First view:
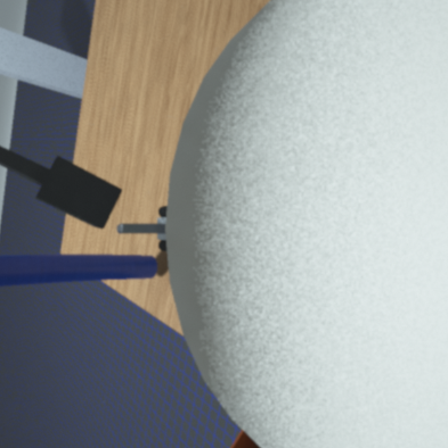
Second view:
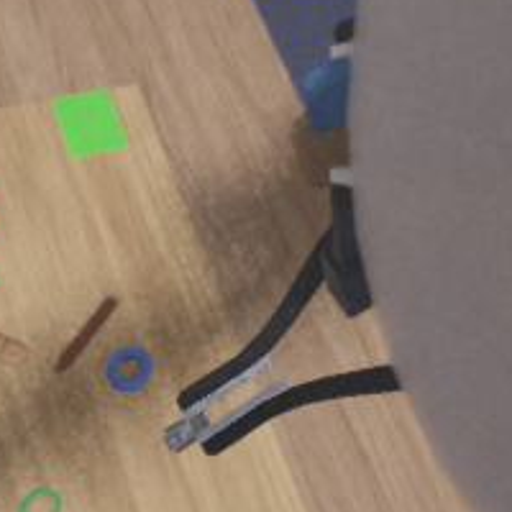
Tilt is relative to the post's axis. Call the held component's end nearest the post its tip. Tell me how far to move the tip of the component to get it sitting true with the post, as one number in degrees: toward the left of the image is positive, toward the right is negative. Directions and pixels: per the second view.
12°
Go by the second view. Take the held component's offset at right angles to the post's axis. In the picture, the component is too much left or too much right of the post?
Too much right
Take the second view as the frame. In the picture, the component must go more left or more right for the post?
More left
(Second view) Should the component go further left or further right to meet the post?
left
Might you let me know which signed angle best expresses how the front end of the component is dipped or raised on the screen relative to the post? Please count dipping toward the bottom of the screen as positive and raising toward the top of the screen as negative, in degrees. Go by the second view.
+22°
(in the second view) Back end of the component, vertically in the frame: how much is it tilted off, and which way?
22°, up
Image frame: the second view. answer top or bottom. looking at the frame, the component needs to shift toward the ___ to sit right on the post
bottom
